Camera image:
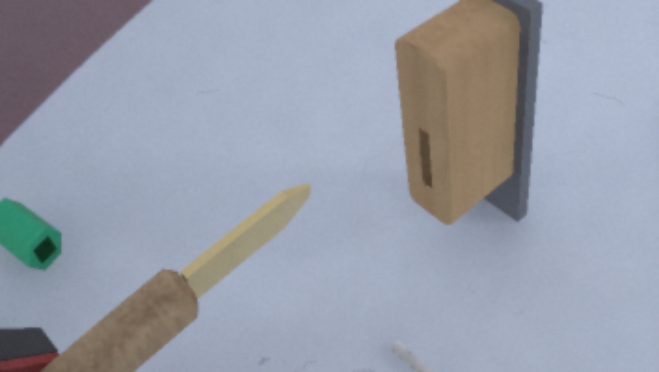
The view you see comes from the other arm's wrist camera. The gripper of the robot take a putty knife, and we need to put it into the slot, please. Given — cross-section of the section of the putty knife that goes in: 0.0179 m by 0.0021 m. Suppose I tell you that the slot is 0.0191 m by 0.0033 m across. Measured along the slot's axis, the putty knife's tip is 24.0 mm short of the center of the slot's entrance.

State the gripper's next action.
Roll the putty knife 21.2° counterclockwise, as seen from its tail end. Shift the putty knife 11 mm toward the bottom of the picture and 10 mm to the near side. Then slide it straight in.

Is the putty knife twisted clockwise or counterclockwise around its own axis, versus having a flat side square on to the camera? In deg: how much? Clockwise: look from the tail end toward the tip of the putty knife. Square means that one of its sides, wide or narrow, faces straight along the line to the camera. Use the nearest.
Counterclockwise, 17.0°
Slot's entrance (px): (425, 159)
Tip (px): (308, 190)
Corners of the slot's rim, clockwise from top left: (417, 127), (427, 134), (431, 189), (422, 182)
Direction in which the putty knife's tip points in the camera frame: [0.64, -0.59, 0.49]
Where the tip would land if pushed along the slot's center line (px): (383, 135)
